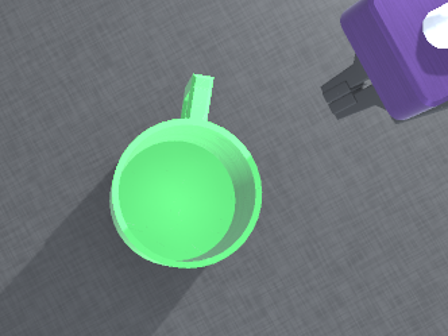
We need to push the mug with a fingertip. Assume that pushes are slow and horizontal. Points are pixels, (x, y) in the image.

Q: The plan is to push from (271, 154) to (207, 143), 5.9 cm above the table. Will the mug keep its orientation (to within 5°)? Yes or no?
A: No
